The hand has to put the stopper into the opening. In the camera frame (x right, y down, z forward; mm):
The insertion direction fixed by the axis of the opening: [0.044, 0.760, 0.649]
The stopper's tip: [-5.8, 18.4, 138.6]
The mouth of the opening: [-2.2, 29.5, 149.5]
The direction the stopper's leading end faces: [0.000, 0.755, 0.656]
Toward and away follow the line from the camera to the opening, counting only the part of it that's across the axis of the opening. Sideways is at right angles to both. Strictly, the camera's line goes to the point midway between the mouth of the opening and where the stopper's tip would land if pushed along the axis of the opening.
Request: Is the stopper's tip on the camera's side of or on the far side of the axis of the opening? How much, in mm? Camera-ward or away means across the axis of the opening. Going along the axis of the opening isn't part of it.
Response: Camera's side, 0.8 mm
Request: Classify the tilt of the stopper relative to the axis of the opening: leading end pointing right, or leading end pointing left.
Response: Left
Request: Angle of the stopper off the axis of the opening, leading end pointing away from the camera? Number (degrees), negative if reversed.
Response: 0.7
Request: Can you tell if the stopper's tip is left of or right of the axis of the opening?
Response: Left
